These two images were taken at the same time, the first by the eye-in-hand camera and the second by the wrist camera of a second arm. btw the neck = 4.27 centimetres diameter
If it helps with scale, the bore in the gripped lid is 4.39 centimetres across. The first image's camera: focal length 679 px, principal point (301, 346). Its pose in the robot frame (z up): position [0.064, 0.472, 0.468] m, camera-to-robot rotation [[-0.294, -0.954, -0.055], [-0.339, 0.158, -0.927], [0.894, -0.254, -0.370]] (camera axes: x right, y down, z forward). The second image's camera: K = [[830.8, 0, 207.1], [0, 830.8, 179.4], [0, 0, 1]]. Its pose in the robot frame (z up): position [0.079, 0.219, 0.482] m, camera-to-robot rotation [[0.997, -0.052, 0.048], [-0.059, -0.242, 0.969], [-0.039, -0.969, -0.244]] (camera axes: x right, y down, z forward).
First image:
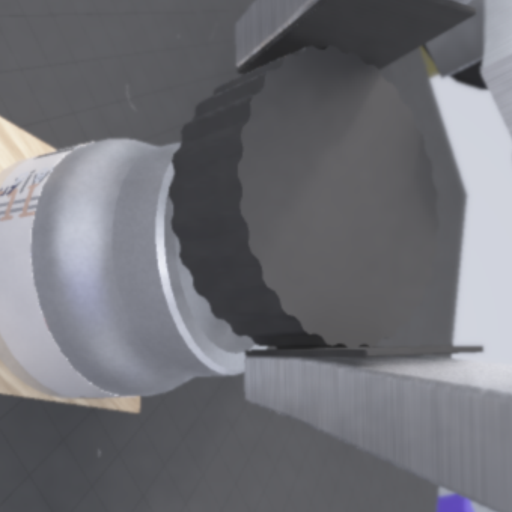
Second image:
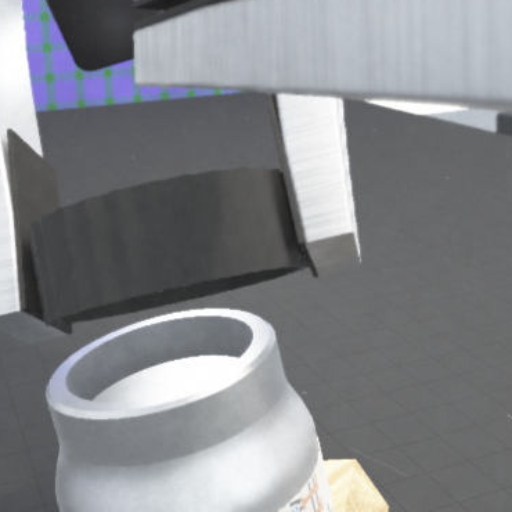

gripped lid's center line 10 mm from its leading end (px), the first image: (323, 206)
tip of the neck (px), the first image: (231, 257)

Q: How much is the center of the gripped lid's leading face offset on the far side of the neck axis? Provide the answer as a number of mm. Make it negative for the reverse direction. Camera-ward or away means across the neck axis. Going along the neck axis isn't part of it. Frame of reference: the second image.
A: -2.3

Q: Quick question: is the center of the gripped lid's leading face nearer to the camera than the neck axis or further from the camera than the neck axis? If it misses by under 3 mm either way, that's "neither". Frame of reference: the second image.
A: neither
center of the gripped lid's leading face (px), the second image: (179, 296)
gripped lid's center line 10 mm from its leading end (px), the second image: (167, 241)
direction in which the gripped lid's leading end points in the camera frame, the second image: [0.22, 0.96, -0.19]
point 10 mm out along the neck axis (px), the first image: (280, 251)
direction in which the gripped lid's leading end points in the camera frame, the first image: [-0.70, 0.01, 0.71]

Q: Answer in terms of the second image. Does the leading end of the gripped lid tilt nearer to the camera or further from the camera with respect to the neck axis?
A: nearer
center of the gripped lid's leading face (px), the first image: (282, 215)

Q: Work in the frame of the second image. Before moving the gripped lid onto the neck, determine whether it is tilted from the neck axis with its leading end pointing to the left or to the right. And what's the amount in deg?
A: 2.6° left

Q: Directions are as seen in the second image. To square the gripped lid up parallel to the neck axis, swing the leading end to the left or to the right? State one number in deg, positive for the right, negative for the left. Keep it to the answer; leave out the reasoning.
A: 2.6
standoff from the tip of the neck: 10.5 mm
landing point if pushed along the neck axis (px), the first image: (231, 223)
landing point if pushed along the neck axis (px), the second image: (192, 350)
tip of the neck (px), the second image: (159, 354)
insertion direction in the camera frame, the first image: [-0.91, 0.06, 0.42]

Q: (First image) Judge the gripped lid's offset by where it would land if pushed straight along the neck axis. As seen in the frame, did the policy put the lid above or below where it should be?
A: Above
